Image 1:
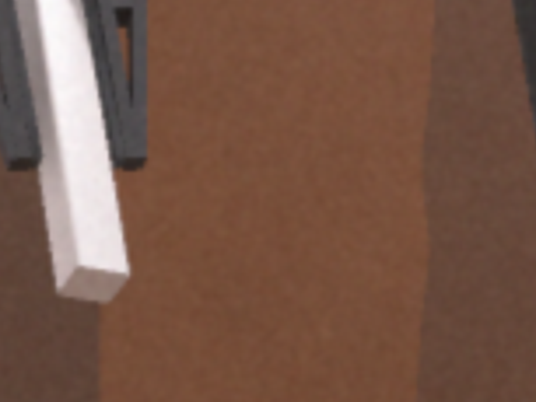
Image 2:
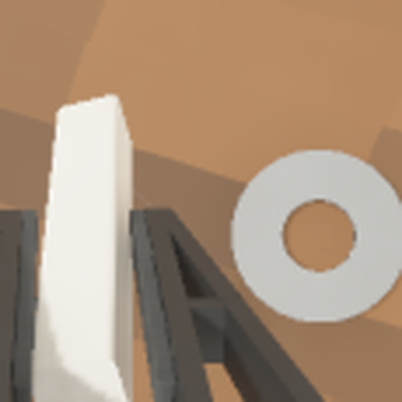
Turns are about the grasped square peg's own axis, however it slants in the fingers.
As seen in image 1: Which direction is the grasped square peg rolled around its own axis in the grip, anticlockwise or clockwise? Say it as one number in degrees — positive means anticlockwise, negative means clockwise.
-16
